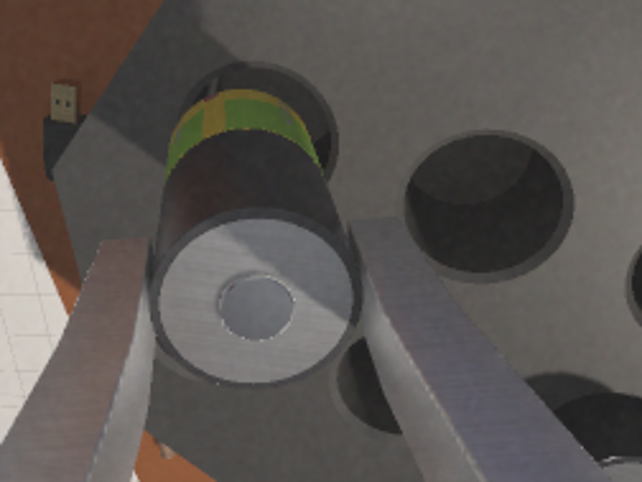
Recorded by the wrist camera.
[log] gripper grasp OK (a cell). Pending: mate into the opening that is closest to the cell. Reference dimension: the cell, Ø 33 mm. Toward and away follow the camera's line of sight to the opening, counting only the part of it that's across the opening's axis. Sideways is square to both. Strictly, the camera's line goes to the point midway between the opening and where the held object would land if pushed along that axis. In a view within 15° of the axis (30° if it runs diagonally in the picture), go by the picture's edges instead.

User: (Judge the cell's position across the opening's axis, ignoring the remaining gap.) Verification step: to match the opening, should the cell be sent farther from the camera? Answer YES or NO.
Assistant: NO

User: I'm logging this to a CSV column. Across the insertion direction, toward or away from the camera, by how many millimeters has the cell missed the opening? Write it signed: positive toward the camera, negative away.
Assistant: -1.6

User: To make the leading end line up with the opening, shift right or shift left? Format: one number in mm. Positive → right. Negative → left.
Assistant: 1.6

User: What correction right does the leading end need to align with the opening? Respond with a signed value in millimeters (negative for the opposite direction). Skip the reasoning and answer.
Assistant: 1.6

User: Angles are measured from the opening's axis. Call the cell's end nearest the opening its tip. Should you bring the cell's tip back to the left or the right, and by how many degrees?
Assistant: The right, 12°

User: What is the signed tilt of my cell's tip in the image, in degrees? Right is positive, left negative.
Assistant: -12°

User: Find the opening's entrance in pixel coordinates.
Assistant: [255, 142]

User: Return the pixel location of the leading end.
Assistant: [240, 158]

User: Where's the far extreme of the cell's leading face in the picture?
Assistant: [211, 217]

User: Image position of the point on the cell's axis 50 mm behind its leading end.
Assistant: [252, 268]

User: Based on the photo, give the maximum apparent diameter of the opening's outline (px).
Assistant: 149 px

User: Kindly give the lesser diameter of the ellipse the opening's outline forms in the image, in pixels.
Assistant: 138 px

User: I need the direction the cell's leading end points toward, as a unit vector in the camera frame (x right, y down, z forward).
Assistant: [-0.03, -0.42, 0.91]

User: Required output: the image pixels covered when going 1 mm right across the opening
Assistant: 4.2

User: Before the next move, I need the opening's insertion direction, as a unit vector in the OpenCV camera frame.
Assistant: [0.20, -0.40, 0.89]

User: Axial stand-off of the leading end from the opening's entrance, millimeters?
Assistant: 8.6 mm

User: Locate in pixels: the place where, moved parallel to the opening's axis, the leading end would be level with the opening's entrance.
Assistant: [246, 145]

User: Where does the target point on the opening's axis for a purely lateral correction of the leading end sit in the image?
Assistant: [249, 155]
